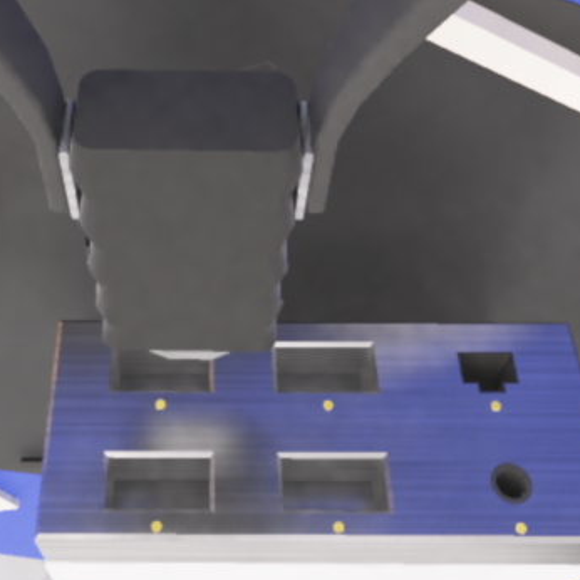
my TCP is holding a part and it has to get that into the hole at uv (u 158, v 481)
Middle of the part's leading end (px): (190, 350)
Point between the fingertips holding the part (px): (187, 192)
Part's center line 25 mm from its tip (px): (189, 289)
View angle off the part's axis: 25.5 deg
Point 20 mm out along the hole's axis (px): (154, 447)
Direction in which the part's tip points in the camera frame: [0.00, 0.60, 0.80]
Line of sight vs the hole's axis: 17.7 deg
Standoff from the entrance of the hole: 20.0 mm
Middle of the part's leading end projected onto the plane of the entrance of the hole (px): (191, 390)
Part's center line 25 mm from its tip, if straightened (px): (189, 289)

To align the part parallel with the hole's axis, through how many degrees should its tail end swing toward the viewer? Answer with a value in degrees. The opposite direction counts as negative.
0.0

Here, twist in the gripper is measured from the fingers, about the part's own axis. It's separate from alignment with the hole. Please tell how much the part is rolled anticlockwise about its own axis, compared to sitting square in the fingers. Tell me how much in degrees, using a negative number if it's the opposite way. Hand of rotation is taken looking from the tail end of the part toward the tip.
-0.8

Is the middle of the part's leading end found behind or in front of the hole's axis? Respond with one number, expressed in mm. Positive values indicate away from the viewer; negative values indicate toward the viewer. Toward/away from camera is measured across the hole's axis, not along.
19.2

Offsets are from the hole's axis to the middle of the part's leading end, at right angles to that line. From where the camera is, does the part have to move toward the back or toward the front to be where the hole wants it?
front

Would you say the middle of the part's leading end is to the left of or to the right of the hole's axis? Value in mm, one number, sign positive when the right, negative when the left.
8.2
